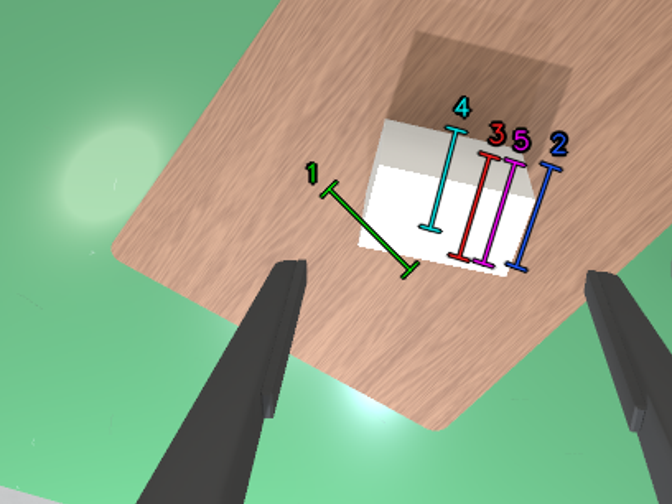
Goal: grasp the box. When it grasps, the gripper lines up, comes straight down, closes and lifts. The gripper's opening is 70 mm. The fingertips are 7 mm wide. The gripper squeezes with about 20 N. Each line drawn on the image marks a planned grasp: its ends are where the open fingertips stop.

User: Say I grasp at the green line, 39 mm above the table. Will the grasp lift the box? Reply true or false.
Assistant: false
